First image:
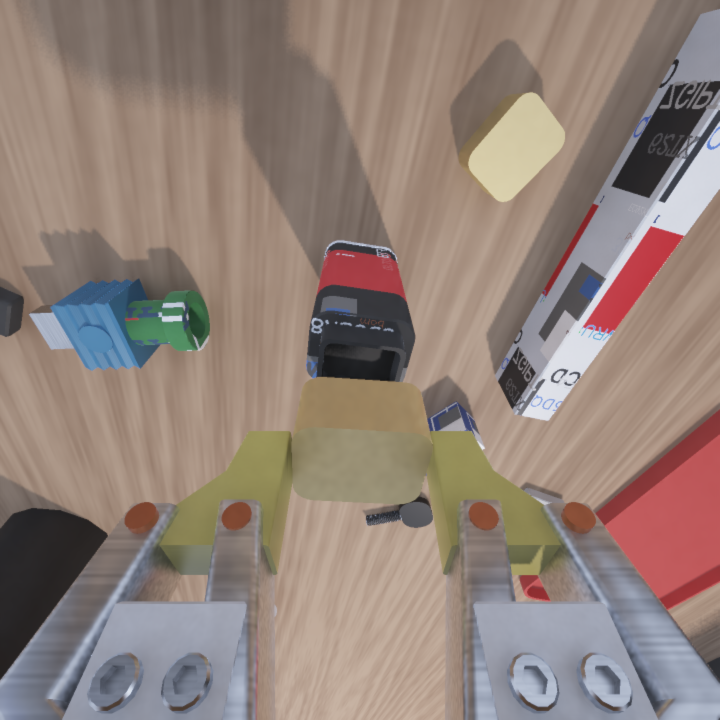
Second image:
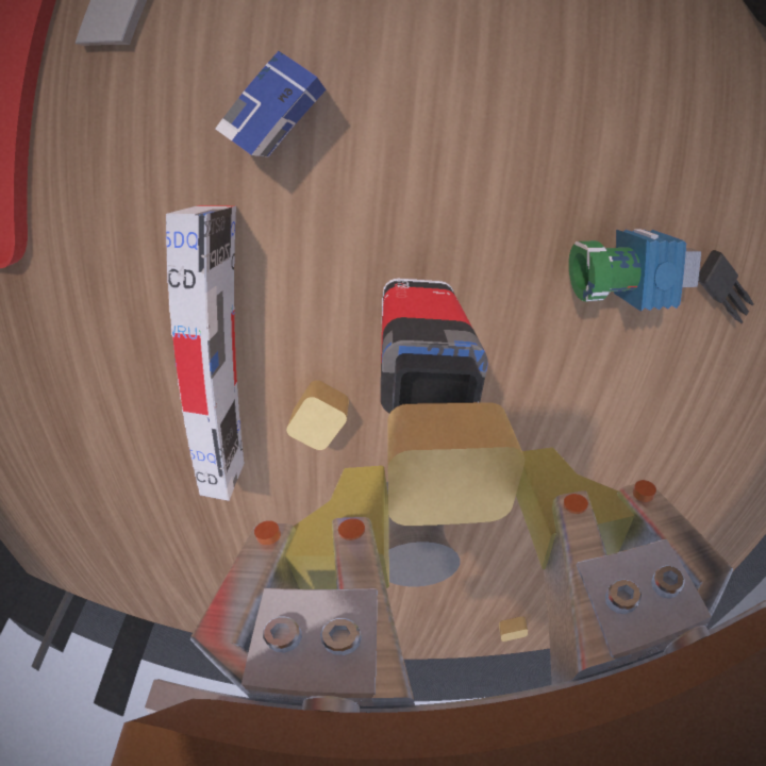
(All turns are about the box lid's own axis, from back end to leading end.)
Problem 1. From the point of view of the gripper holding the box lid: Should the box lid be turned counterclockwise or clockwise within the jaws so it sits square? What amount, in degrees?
Counterclockwise, 4.9°
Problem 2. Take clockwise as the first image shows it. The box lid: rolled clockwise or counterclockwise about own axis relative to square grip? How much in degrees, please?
Clockwise, 4.9°
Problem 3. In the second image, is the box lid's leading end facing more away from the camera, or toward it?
Away
